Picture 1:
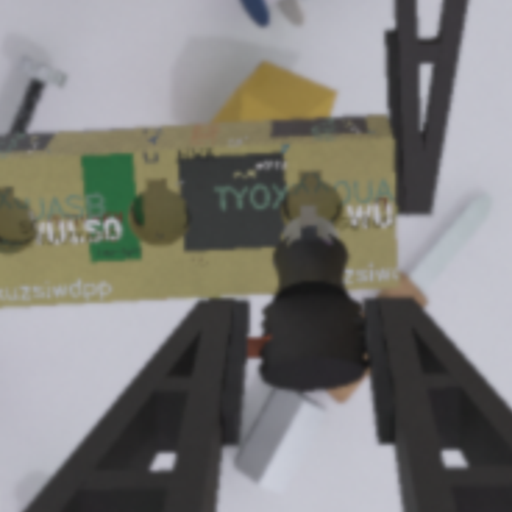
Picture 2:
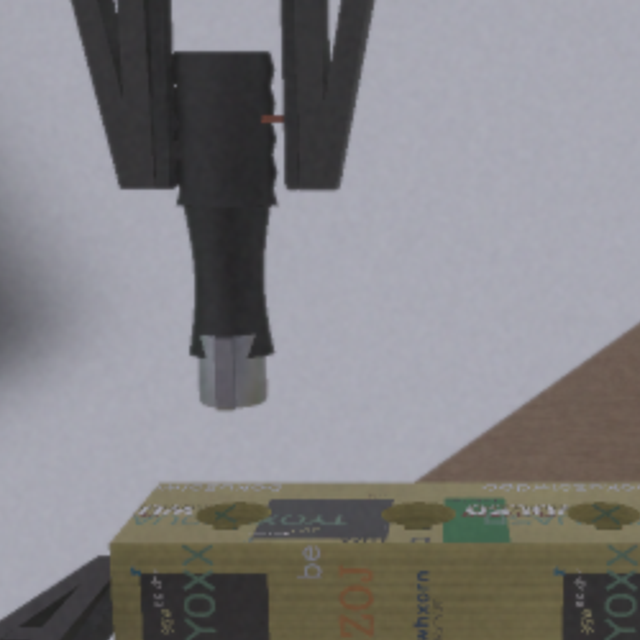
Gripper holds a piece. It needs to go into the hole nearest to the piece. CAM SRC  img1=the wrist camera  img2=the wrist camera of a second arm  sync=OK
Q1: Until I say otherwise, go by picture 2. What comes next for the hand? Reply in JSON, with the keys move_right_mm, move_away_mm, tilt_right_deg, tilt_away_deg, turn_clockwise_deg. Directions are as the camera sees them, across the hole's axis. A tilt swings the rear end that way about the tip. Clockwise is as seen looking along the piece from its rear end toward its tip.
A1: {"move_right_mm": -0.5, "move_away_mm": 0.1, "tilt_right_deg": 0, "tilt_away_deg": 0, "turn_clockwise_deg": 0}
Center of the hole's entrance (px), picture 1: (312, 209)
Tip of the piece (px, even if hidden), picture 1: (310, 242)
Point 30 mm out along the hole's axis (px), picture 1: (314, 276)
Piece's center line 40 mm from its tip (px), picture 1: (312, 355)
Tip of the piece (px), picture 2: (233, 401)
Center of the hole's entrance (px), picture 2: (233, 513)
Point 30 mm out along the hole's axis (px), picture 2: (226, 294)
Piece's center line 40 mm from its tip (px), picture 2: (223, 94)
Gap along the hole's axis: 16 mm
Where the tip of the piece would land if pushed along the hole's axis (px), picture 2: (237, 513)
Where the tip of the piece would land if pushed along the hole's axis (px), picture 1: (309, 209)
